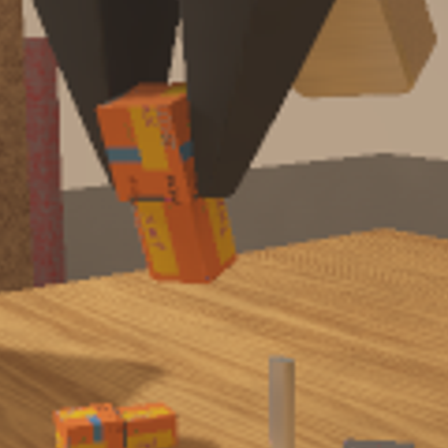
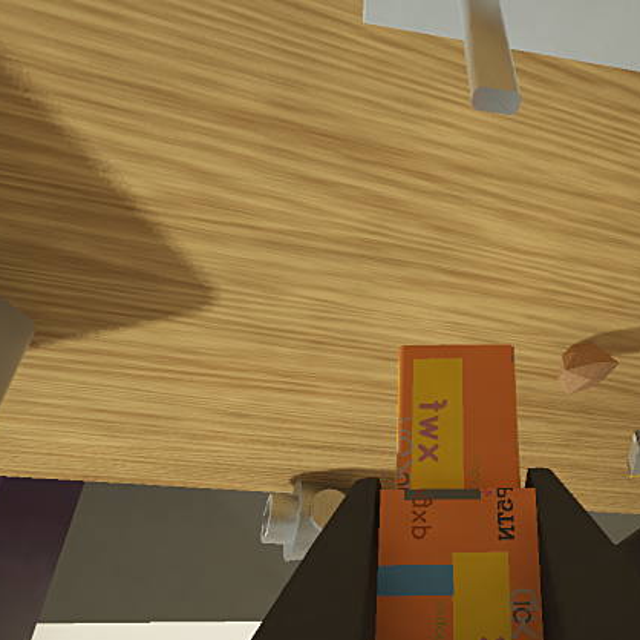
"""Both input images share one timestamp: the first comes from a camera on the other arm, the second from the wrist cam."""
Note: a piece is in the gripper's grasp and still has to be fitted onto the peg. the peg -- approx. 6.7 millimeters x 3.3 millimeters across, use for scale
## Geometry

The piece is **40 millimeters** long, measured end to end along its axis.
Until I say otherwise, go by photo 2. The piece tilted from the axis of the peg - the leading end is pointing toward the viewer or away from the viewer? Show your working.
If it were straight, the piece would be seen about 55° from end-on
It's seen about 70° from end-on
Its rear end leans 70 - 55 = 15° away from the viewer, so its leading end points toward the viewer
Answer: toward
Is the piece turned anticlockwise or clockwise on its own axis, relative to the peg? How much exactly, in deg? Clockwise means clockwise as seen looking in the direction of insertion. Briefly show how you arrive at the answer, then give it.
Across its leading end, its midline runs from (403, 359) to (510, 358)
Matched to the peg, that would run from (403, 356) to (508, 362)
So it's rolled about 12° anticlockwise
Answer: 12° anticlockwise
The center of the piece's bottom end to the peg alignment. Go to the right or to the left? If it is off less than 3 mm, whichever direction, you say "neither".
right
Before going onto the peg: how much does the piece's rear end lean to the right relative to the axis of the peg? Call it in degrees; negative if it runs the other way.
-4
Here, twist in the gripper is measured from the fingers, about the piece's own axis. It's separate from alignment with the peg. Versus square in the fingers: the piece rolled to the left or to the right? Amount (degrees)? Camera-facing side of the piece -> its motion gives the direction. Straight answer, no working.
0°
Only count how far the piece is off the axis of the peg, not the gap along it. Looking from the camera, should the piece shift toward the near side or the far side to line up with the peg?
Near side
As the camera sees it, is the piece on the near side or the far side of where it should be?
the far side
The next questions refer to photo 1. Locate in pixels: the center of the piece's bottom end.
(194, 270)
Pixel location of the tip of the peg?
(281, 359)
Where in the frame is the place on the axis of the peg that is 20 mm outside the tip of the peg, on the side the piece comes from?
(280, 276)
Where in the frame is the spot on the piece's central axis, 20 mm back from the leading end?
(174, 184)
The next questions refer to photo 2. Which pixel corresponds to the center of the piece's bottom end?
(457, 359)
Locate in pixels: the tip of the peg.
(496, 101)
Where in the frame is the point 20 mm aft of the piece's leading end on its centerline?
(458, 500)
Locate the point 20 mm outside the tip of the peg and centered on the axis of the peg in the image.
(513, 198)
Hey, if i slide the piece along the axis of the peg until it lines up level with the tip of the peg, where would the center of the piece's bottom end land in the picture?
(448, 237)
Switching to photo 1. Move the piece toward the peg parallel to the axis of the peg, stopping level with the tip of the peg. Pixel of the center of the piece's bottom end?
(198, 382)
